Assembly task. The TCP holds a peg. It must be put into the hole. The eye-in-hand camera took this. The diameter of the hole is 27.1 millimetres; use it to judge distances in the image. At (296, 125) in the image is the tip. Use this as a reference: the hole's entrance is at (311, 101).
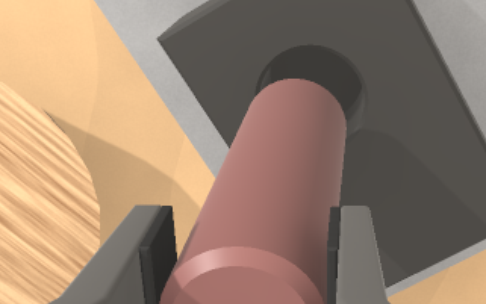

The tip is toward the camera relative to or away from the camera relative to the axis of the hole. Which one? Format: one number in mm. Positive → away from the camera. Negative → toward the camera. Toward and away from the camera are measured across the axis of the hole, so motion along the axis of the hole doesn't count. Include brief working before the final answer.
Tip at (296, 125), hole at (311, 101)
Gap along the axis ≈ 11.6 mm
Pushed straight in, it lands at (299, 112)
Its miss has a component of 12.8 px away from the camera
Scale that way ≈ 3.76 px/mm
Offset = 12.8 / 3.76 = 3.4 mm
Answer: 3.4

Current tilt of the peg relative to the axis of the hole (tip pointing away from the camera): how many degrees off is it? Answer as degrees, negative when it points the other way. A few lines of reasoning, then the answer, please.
If it were straight, the peg would be seen about 17° from end-on
It's seen about 19° from end-on
Its rear end leans 19 - 17 = 2° away from the camera, so its tip points toward the camera
Answer: -2

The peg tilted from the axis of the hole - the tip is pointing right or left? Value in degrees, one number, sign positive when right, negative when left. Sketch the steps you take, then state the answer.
Tip at (296, 125)
50 mm back along its center line: (274, 208)
If it were straight, that would be at (278, 202)
The difference has a component of 2.8 px left
At about 5.31 px/mm, that's 2.8 / 5.31 = 0.5 mm
Its rear end leans asin(0.5 / 50) = 1° that way, so its tip points right
Answer: 1
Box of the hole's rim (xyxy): [259, 49, 363, 151]
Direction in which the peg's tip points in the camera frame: [0.01, -0.43, 0.90]
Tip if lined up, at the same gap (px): (309, 114)
